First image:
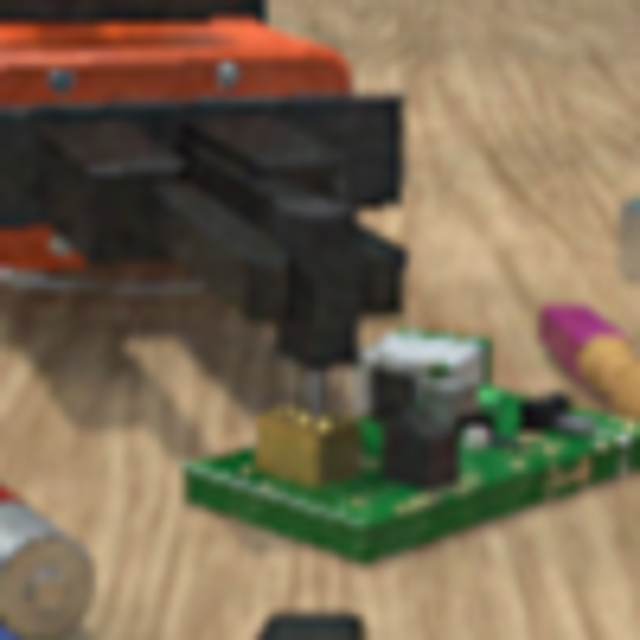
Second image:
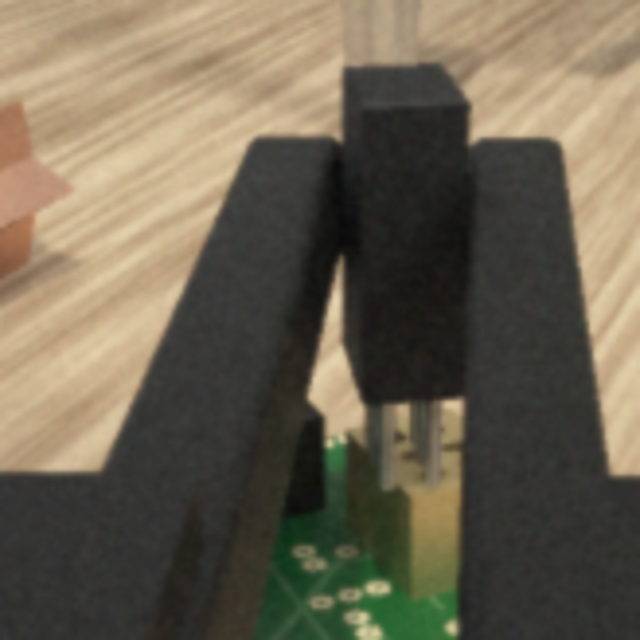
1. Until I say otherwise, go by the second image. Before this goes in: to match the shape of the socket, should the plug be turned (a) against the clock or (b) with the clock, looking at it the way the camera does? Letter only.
a
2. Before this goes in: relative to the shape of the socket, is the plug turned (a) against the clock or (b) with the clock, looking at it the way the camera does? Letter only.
b
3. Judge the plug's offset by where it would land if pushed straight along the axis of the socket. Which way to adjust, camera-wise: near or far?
Far.
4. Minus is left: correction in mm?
2.3 mm
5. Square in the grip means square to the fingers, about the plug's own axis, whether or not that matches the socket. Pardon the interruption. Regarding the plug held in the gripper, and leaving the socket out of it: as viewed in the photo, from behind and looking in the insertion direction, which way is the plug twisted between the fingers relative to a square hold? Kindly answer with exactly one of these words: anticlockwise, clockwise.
anticlockwise
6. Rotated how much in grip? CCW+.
+11°
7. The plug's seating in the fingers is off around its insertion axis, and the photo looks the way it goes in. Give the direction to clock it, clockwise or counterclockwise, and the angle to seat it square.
clockwise, 11°
